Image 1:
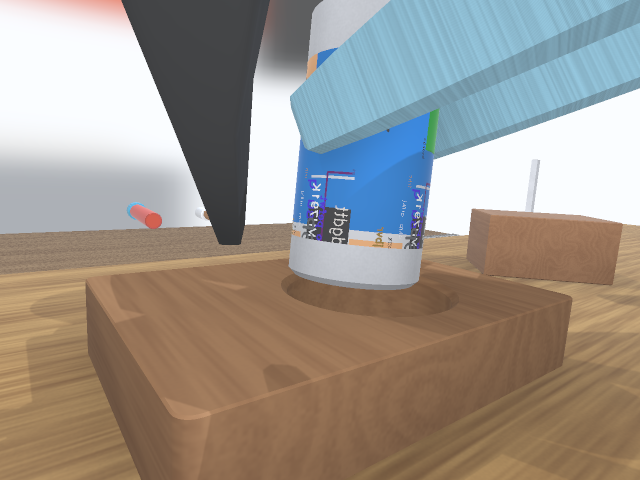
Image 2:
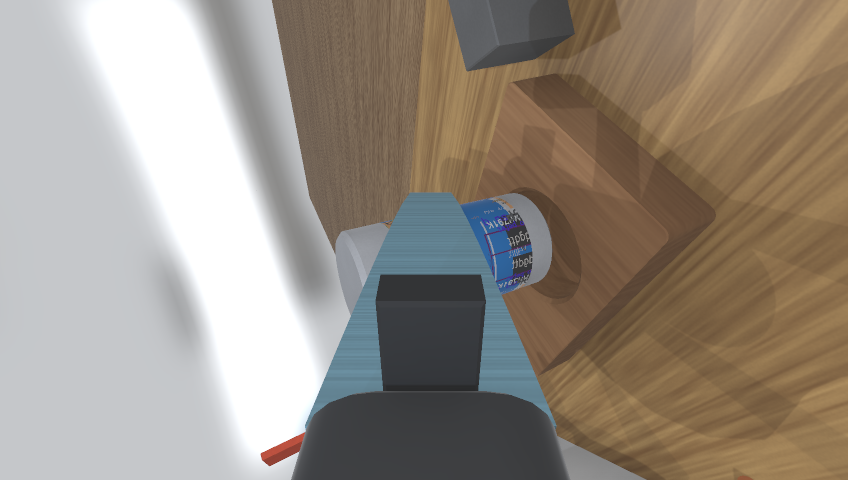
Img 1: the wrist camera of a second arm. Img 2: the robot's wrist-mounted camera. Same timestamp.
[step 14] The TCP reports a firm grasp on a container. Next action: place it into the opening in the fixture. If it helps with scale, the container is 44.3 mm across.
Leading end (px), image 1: [352, 276]
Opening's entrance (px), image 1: [368, 287]
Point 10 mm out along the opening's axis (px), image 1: [370, 257]
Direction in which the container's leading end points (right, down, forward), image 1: [-0.10, 0.99, 0.08]
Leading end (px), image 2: [522, 237]
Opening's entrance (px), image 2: [534, 246]
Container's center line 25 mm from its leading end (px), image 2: [478, 250]
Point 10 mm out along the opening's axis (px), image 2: [517, 253]
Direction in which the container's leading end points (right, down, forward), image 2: [0.89, -0.23, 0.40]
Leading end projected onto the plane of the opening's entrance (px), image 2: [525, 236]
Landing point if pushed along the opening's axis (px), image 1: [351, 282]
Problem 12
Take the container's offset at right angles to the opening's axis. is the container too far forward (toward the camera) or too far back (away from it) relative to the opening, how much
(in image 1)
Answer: too far back, 4.6 mm
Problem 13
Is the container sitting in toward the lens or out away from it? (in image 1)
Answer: out
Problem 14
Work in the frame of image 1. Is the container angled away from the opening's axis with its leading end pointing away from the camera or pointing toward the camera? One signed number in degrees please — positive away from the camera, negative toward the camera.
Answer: -4.6
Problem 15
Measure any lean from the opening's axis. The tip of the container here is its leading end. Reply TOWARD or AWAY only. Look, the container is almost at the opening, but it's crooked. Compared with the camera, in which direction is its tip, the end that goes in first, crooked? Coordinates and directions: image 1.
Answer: TOWARD
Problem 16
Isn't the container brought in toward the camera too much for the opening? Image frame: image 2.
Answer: No
